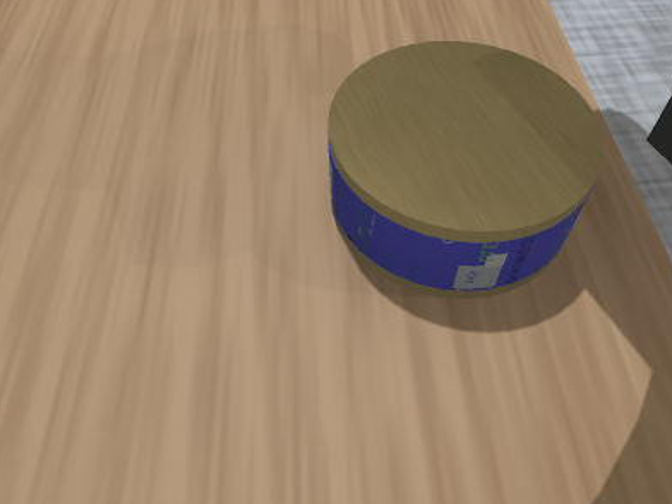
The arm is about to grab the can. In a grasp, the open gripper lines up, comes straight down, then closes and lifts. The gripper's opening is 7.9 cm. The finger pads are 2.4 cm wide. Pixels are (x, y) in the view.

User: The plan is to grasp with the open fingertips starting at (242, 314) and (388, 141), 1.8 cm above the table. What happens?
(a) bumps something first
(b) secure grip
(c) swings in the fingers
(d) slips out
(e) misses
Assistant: a
